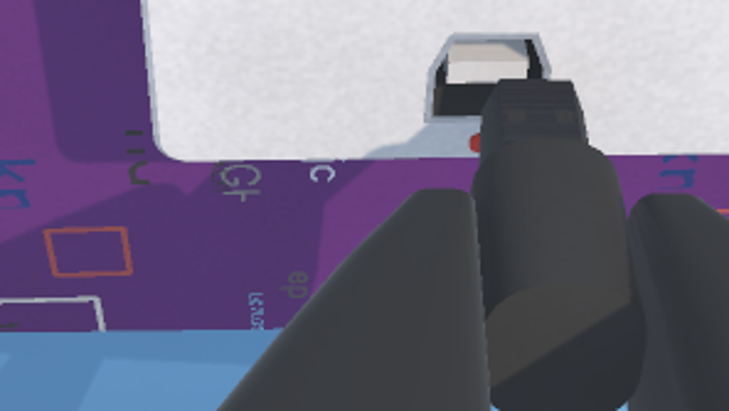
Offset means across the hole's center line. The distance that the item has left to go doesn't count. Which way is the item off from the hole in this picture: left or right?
right
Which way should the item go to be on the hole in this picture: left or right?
left
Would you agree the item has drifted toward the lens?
No
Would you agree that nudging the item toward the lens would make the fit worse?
No
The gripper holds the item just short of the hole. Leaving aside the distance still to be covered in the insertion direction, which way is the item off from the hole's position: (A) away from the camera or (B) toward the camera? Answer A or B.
A
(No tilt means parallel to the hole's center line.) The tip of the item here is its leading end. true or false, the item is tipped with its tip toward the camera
false
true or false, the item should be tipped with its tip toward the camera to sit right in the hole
true
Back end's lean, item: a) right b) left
b
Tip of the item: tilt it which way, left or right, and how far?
2° to the left
